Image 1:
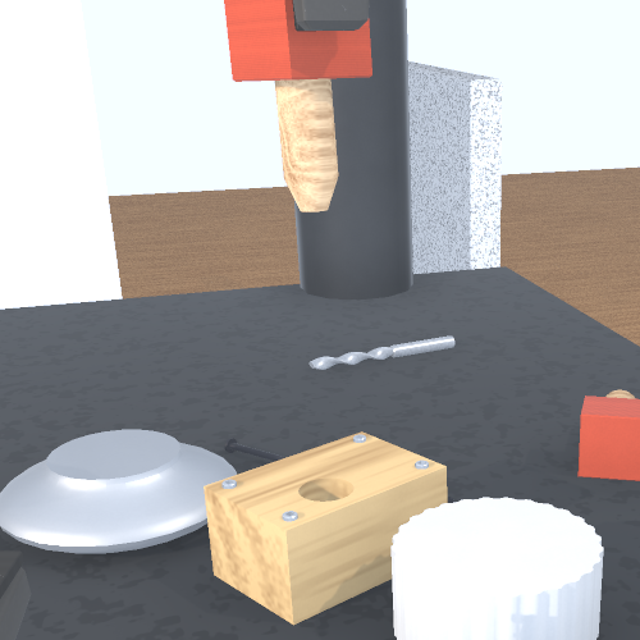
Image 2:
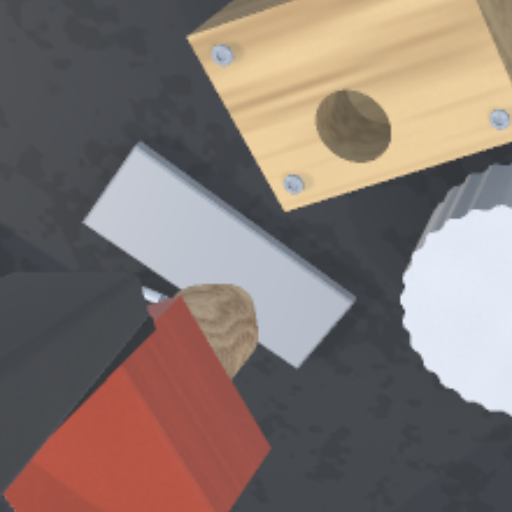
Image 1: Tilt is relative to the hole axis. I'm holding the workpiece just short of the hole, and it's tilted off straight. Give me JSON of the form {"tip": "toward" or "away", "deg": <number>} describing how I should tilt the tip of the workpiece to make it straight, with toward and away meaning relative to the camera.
{"tip": "away", "deg": 4}
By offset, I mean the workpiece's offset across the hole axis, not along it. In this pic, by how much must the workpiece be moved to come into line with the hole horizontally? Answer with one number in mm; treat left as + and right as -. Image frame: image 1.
+1.4 mm
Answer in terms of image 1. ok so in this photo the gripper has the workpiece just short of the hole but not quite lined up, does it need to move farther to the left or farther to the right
farther to the left
